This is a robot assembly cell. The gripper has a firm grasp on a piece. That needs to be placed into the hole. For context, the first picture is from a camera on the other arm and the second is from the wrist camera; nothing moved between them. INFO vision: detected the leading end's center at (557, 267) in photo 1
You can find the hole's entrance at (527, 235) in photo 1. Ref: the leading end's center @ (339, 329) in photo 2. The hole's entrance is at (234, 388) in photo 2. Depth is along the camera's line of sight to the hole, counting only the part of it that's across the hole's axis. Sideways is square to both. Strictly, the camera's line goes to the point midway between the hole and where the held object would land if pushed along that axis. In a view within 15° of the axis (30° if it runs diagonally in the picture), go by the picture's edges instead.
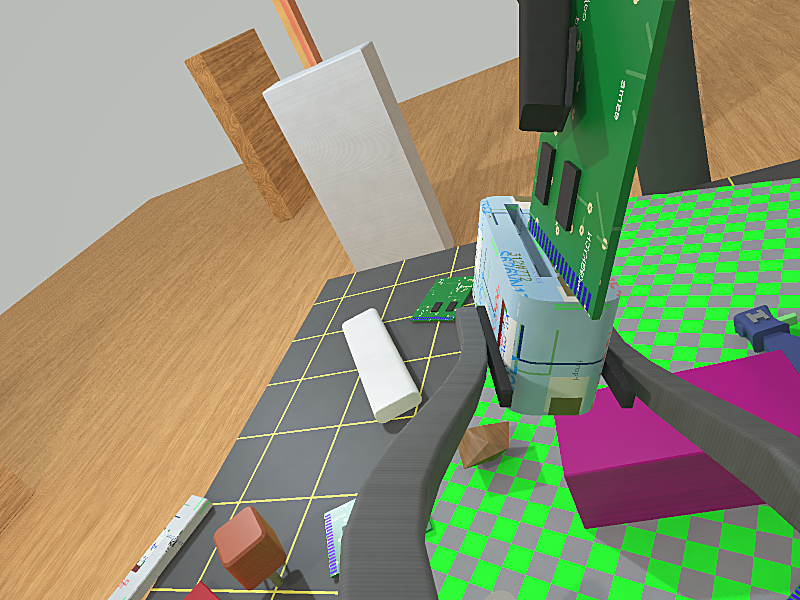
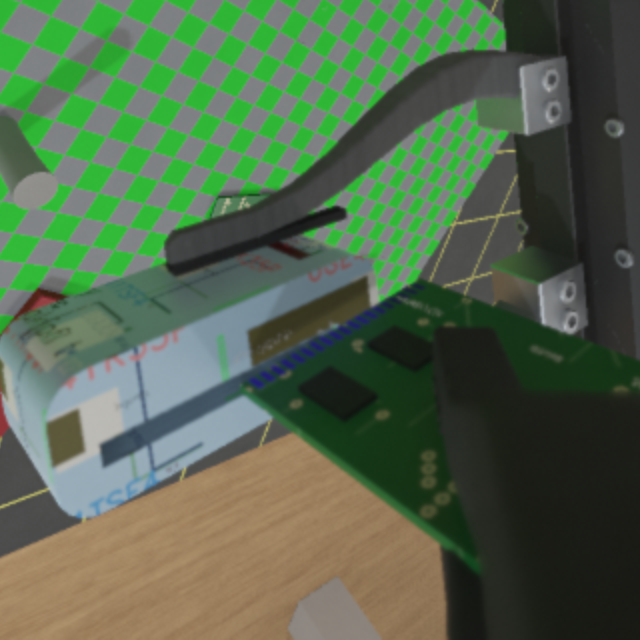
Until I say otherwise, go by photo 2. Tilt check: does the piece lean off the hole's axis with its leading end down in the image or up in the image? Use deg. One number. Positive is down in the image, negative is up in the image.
0

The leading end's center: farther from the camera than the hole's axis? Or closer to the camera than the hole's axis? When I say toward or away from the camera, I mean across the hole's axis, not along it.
Farther

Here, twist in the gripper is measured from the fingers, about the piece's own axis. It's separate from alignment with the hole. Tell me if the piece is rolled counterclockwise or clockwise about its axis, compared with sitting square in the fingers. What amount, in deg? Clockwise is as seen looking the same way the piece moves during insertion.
Counterclockwise, 13°

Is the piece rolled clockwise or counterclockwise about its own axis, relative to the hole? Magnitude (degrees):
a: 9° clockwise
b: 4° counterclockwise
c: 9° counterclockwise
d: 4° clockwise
b

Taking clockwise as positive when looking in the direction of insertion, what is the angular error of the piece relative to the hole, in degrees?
-4°

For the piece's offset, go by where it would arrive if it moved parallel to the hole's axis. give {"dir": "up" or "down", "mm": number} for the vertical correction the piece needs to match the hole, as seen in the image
{"dir": "down", "mm": 16.3}

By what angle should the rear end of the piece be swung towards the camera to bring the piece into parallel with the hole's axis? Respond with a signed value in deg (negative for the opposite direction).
0

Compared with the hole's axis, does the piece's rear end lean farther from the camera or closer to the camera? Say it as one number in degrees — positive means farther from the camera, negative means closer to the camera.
0
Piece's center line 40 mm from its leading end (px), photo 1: (595, 53)
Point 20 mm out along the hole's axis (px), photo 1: (538, 151)
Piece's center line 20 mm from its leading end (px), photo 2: (415, 369)
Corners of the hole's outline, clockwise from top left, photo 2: (98, 443), (337, 324), (340, 344), (102, 469)
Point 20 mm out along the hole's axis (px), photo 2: (303, 441)
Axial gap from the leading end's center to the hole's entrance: 1.7 mm
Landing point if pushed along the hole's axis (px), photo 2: (333, 326)
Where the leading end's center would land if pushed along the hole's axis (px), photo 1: (556, 274)

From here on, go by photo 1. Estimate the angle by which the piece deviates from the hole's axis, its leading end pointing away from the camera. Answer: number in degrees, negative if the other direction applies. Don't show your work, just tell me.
0
